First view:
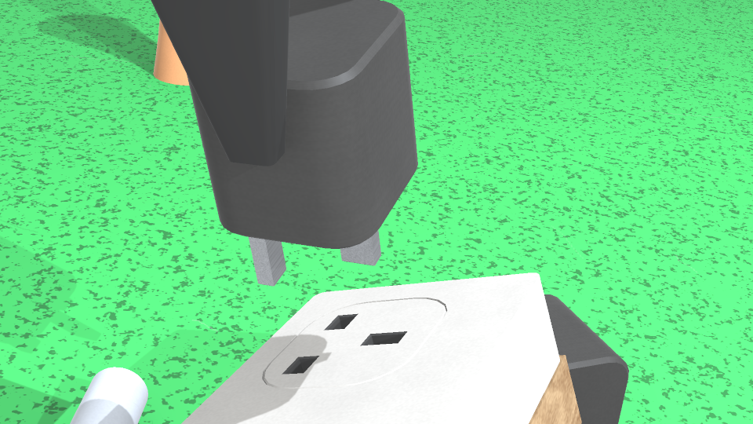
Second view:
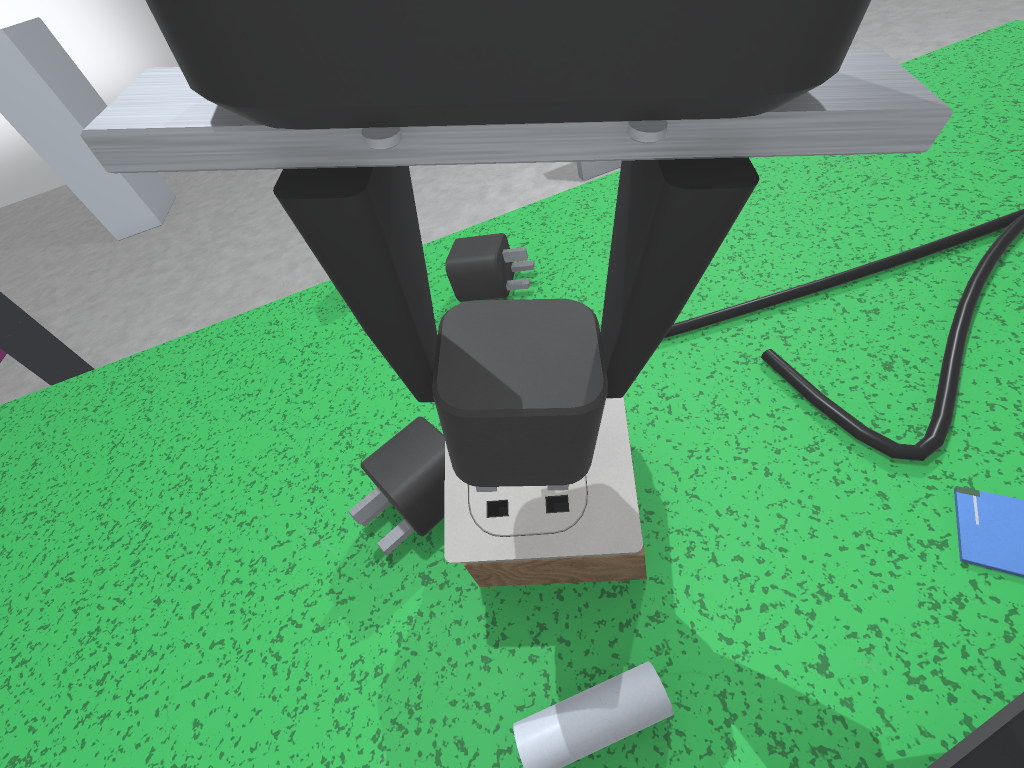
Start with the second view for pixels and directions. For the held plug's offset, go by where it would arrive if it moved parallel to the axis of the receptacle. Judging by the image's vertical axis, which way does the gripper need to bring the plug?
Down

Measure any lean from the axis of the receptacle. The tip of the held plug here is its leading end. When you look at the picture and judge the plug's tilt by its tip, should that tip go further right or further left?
The tip should go further right.

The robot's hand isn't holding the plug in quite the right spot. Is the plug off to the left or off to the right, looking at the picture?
It's off to the right.

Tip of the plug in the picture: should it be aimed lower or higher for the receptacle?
higher
